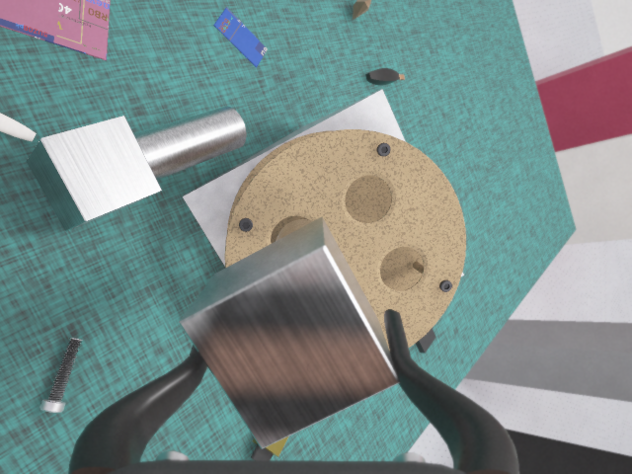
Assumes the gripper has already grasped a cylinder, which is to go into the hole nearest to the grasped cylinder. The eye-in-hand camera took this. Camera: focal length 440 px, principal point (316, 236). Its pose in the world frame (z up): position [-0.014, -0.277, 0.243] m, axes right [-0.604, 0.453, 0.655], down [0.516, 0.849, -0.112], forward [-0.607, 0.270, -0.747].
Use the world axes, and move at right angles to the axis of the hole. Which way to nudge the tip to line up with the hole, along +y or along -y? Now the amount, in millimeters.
+y, 3.1 mm
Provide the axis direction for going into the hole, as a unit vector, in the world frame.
[-0.59, 0.00, -0.81]
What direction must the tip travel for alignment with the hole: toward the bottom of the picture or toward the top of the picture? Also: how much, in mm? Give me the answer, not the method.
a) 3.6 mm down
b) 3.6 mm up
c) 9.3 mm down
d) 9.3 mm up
a
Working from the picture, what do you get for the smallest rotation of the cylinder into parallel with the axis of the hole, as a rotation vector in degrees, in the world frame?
[-4, -9, 3]
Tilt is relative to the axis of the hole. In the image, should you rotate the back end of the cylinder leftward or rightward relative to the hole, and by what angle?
Rightward, 10°
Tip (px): (303, 246)
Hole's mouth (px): (295, 240)
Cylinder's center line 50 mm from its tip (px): (299, 281)
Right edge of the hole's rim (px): (319, 239)
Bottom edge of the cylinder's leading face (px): (303, 272)
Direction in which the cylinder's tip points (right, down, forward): [0.00, -0.22, 0.98]
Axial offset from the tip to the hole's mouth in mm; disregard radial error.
Can't tell exactly from nearly end-on: probably 9 to 32 mm. A side view would help.
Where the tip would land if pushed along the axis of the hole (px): (295, 233)
